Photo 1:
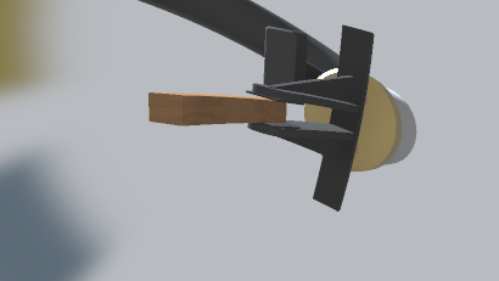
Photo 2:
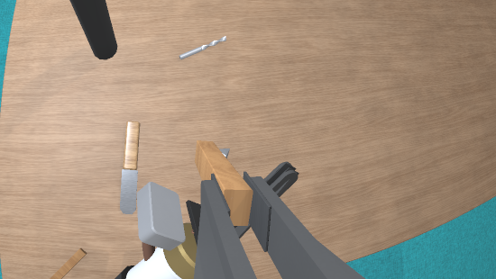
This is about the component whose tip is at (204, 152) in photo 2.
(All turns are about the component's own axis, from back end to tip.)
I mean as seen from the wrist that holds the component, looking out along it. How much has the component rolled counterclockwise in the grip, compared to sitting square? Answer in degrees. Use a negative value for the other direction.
-7

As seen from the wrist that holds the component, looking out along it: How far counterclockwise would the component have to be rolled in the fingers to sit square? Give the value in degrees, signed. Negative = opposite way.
7

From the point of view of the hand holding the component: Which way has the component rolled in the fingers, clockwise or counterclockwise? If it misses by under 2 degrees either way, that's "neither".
Clockwise
